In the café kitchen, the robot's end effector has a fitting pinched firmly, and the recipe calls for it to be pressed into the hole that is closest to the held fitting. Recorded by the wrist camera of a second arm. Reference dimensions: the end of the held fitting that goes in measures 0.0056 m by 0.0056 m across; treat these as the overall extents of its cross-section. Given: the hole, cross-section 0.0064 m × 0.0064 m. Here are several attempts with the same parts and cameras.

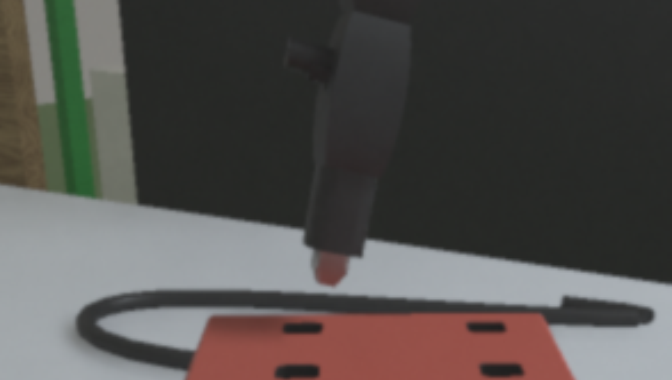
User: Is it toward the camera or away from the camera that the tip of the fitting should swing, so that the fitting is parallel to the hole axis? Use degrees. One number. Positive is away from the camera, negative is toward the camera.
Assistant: 8.7

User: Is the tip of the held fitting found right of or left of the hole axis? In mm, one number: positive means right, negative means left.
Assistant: 4

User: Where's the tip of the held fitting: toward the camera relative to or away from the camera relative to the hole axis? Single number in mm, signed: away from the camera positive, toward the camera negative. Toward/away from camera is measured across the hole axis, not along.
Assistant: -2
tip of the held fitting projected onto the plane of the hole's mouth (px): (327, 330)

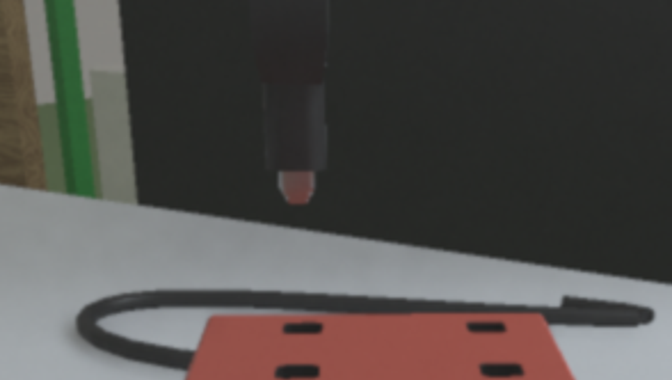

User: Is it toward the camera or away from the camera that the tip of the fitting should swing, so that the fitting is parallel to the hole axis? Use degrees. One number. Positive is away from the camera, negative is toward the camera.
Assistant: 0.0

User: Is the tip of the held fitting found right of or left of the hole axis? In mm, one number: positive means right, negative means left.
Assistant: 0

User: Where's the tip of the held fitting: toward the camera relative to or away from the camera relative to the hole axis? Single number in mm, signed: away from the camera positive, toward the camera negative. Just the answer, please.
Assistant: 0
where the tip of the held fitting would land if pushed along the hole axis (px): (302, 328)

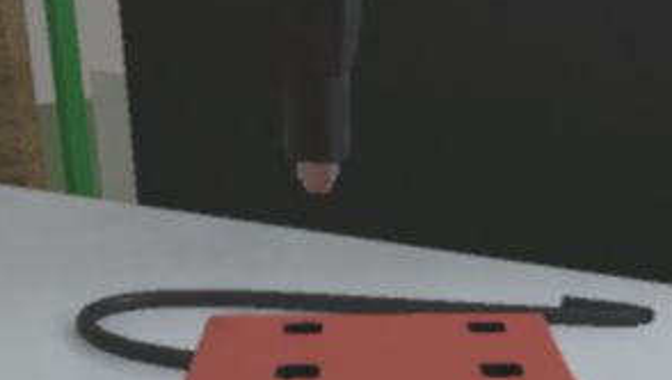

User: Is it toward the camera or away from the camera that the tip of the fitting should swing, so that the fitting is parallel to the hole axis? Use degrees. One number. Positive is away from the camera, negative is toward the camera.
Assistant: -4.9

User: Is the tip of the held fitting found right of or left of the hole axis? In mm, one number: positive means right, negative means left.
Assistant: 3

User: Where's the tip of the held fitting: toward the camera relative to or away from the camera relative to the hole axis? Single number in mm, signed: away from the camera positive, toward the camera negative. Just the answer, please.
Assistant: -1
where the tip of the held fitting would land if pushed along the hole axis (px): (323, 329)

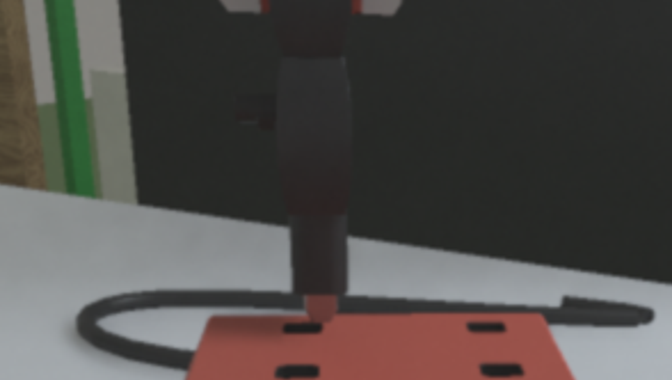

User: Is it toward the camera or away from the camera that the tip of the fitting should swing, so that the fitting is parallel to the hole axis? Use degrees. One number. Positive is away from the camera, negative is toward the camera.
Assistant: 2.2

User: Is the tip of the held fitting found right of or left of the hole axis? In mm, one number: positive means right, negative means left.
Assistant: 3

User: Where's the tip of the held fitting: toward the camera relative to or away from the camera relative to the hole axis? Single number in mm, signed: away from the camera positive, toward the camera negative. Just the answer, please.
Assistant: -1
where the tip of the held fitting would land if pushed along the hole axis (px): (322, 329)

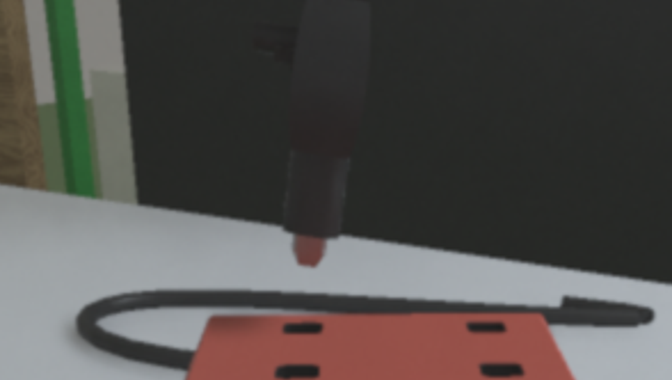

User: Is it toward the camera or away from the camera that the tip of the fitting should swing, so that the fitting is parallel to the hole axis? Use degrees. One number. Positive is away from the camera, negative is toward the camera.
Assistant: 2.3

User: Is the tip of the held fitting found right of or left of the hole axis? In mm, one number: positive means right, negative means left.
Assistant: 1

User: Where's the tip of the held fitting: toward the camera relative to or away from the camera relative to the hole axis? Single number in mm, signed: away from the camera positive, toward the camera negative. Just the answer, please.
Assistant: 1
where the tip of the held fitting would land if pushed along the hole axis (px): (309, 326)

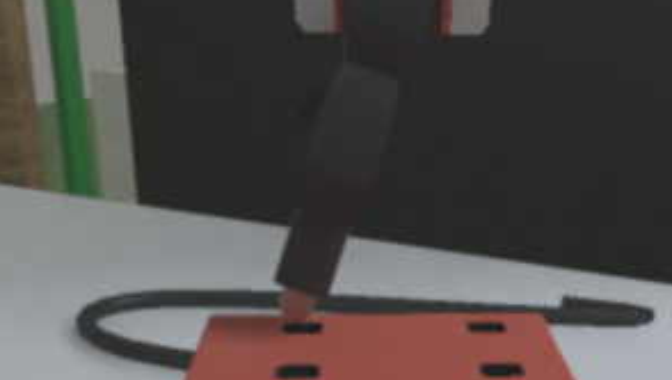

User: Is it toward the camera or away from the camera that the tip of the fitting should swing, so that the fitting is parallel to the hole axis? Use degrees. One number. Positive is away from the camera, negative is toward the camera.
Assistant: 6.3

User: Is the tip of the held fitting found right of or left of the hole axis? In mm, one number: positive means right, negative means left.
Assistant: -2

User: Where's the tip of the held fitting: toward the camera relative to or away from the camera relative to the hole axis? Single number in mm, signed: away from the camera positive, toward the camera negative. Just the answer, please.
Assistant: -1
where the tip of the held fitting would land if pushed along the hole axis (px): (291, 330)

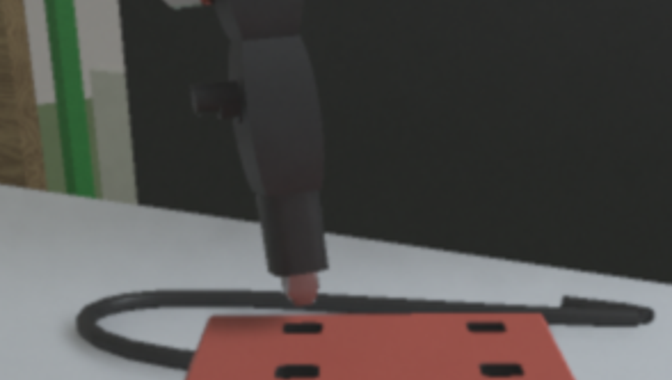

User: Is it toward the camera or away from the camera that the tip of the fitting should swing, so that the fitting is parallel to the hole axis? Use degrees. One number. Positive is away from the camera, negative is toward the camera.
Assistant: 5.8

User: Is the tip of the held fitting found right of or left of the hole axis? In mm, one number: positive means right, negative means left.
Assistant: 0

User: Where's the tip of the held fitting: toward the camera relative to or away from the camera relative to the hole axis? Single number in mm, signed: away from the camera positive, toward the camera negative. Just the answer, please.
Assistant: 2
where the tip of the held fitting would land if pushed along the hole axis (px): (303, 325)

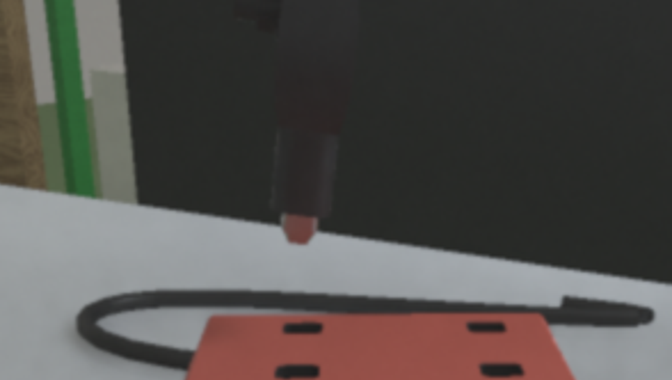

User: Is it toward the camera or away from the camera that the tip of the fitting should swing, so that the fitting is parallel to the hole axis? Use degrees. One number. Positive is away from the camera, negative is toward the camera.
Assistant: -3.4

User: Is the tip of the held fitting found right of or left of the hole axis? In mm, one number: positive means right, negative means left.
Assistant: 0

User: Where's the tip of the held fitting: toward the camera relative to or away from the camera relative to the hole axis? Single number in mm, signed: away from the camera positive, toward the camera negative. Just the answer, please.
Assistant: -4
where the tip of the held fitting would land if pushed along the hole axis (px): (301, 336)
